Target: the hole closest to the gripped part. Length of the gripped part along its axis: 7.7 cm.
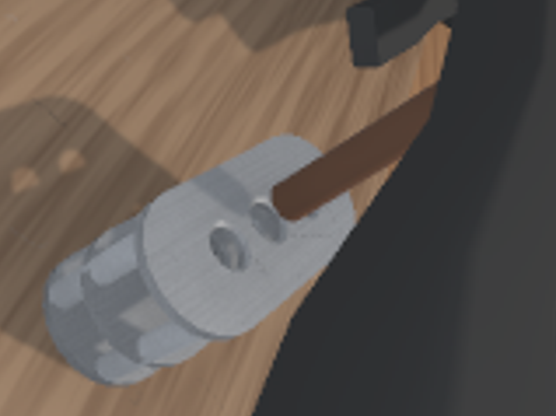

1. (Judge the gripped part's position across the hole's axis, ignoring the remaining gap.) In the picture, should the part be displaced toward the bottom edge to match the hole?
Yes
